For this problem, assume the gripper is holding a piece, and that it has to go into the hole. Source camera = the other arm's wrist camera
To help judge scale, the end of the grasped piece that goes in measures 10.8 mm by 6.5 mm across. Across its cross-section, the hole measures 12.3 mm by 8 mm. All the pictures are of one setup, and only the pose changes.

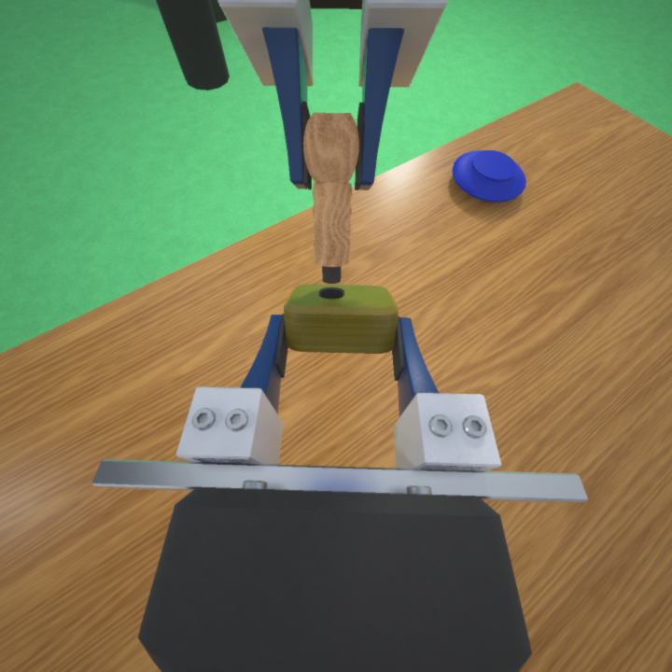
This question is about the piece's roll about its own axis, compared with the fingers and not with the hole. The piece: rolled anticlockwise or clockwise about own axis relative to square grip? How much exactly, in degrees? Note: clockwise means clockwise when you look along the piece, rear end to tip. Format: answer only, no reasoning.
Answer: 0 degrees
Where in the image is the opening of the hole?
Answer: [331, 292]

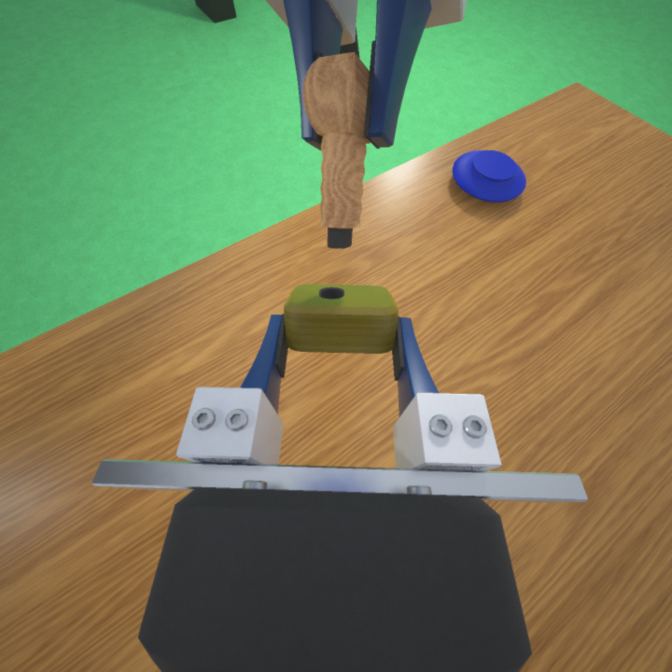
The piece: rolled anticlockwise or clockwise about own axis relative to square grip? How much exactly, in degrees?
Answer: 0 degrees
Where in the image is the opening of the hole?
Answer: [331, 292]

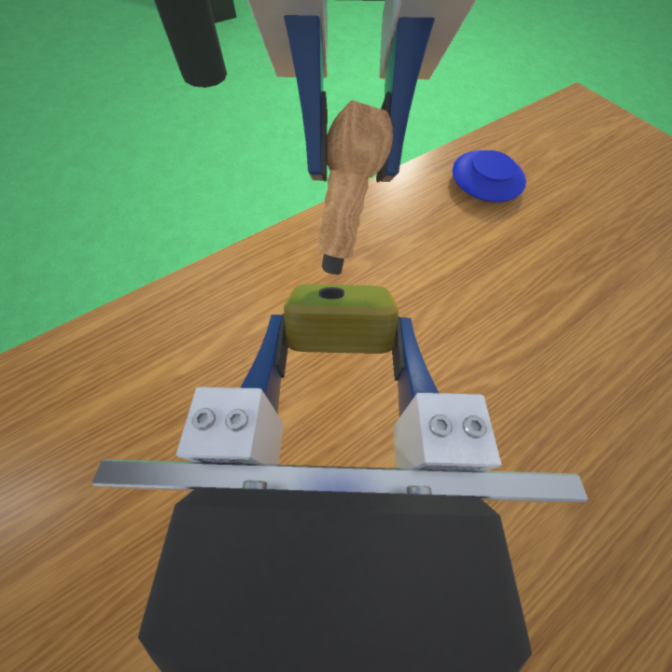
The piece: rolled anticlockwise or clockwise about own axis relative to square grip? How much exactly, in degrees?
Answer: Anticlockwise, 11 degrees
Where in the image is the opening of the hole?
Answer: [331, 292]

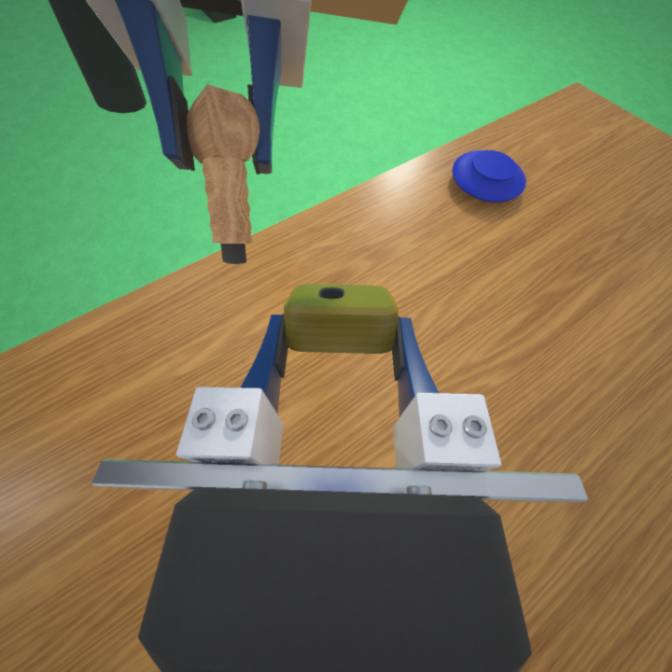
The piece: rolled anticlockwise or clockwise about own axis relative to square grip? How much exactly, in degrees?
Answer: Anticlockwise, 28 degrees
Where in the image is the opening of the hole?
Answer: [331, 292]

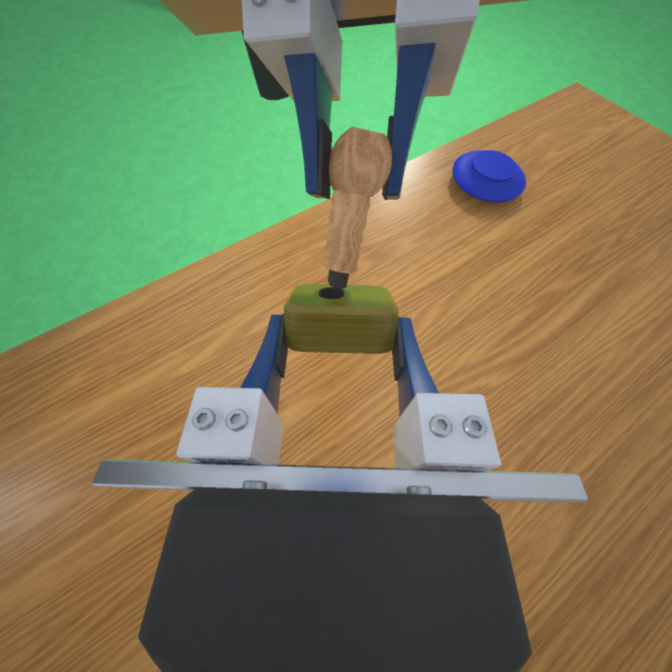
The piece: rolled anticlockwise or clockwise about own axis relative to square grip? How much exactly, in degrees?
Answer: Anticlockwise, 23 degrees
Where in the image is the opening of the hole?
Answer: [331, 292]
